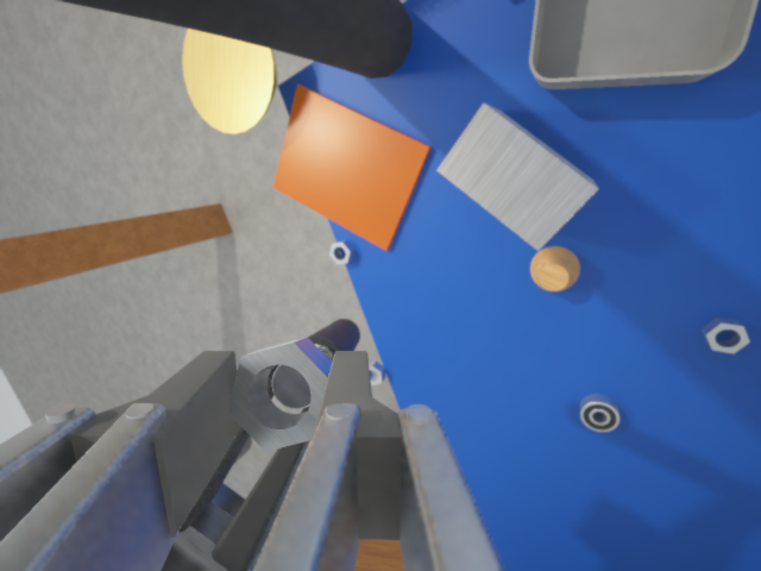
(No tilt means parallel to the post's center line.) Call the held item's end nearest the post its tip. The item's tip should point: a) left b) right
a
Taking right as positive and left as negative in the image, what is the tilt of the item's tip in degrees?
4°
